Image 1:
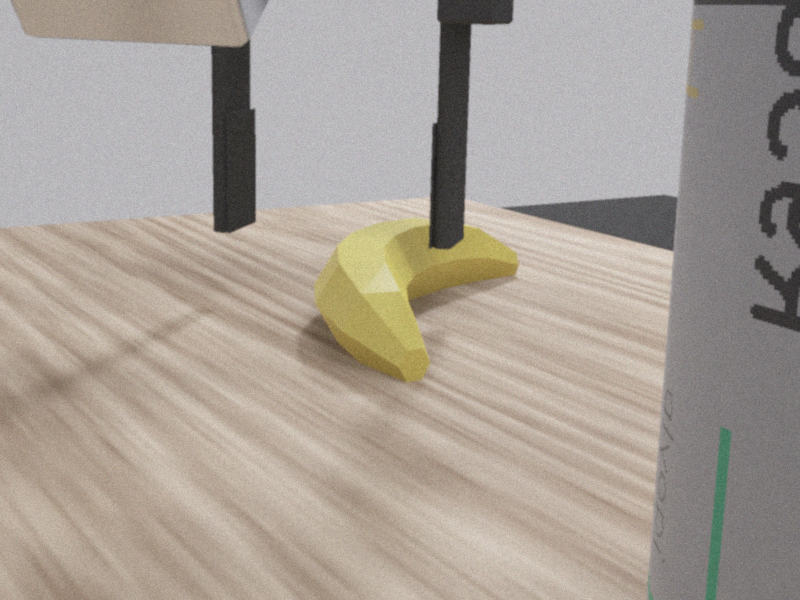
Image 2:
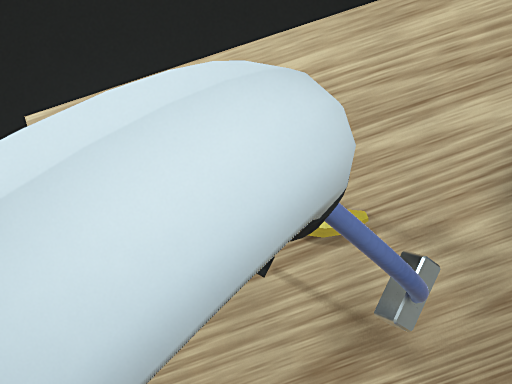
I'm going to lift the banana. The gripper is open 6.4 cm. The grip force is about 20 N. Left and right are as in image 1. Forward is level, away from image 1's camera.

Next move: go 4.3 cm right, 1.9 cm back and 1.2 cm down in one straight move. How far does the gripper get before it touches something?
About 3.4 cm
